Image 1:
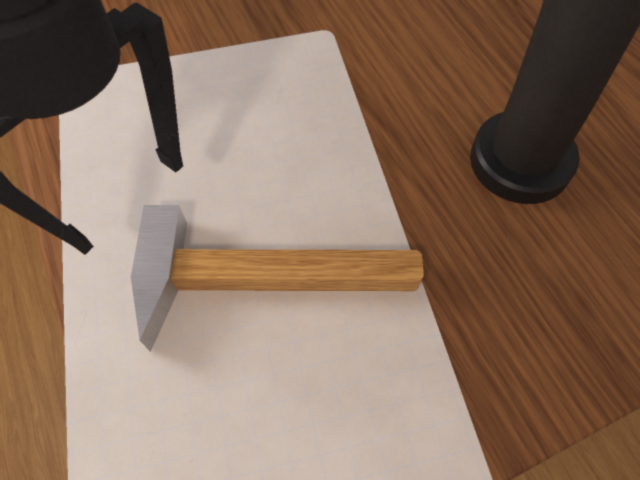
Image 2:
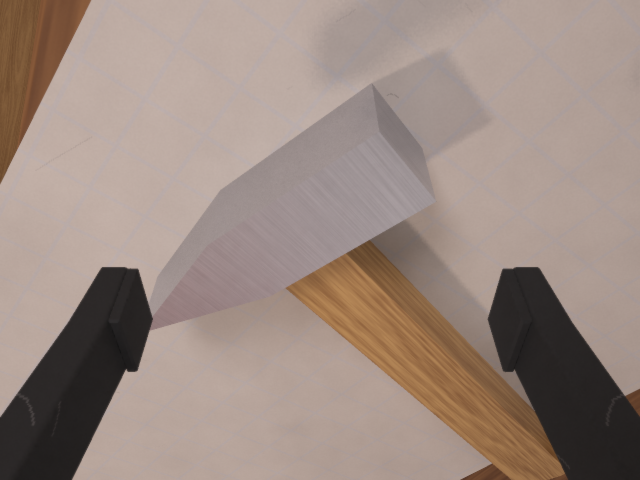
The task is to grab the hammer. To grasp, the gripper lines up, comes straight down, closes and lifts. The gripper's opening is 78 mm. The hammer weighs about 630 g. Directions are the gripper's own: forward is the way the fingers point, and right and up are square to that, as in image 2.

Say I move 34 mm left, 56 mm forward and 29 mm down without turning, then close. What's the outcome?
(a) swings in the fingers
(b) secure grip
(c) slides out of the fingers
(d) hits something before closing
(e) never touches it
d

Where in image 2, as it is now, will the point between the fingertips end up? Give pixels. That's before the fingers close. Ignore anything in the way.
(218, 233)

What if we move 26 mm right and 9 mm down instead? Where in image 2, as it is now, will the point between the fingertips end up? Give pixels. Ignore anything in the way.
(430, 321)

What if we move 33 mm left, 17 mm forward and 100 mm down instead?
(228, 451)

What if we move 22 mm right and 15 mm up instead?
(425, 242)

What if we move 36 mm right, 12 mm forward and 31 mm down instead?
(449, 340)

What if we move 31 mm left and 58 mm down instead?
(212, 432)

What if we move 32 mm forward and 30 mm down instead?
(320, 286)
